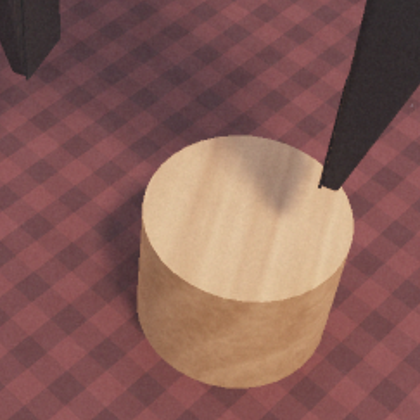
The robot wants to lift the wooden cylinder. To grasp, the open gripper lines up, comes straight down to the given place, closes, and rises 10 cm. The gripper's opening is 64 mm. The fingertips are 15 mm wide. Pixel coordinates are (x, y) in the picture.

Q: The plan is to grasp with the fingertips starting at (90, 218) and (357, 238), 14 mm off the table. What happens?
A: It's held firmly, and lifts cleanly.
